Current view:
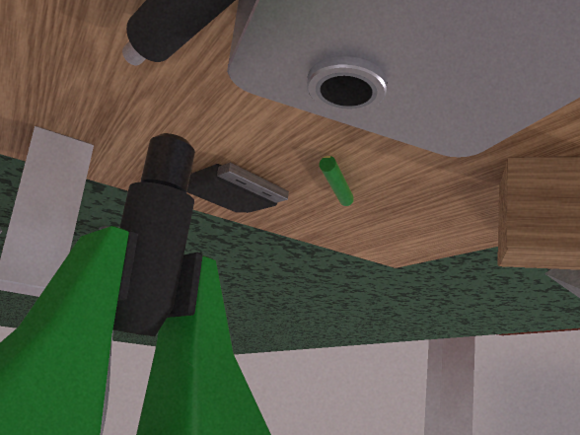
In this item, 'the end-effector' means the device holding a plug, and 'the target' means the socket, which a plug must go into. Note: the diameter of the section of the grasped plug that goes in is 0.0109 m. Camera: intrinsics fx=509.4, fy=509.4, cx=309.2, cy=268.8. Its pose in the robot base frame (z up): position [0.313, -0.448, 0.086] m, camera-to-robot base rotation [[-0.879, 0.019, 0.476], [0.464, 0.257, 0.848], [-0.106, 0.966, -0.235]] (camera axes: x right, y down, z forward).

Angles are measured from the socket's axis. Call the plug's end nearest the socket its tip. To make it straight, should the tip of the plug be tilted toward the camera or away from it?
The tip should be tilted 2° away from the camera.

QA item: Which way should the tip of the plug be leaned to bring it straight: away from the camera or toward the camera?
The tip should be leaned 2° away from the camera.

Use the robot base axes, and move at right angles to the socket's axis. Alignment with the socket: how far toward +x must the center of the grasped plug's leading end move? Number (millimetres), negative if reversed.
-43.4

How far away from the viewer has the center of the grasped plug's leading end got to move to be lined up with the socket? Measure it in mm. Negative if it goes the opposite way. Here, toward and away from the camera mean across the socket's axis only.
-23.4

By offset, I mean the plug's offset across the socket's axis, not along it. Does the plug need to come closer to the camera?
Yes.

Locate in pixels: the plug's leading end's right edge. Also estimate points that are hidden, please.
(189, 144)

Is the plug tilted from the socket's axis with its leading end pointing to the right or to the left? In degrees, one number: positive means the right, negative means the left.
+2

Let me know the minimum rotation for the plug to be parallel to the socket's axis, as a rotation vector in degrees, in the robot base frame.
[1, -3, 0]

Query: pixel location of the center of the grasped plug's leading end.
(173, 140)

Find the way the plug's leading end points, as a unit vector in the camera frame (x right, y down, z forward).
[0.14, -0.97, 0.20]

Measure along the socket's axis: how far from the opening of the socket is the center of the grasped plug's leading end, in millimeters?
7.2 mm

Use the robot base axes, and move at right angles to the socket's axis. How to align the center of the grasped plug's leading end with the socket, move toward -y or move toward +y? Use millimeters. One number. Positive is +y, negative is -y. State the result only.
+4.3

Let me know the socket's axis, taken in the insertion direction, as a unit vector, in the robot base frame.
[0.00, 0.00, -1.00]

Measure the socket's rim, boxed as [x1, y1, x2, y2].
[320, 75, 372, 106]

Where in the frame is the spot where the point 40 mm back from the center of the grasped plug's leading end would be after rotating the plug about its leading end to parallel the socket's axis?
(144, 301)

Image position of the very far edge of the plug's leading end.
(175, 147)

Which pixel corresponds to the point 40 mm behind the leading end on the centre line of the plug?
(139, 301)

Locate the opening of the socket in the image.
(346, 91)

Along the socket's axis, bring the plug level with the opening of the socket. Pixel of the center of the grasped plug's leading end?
(178, 114)
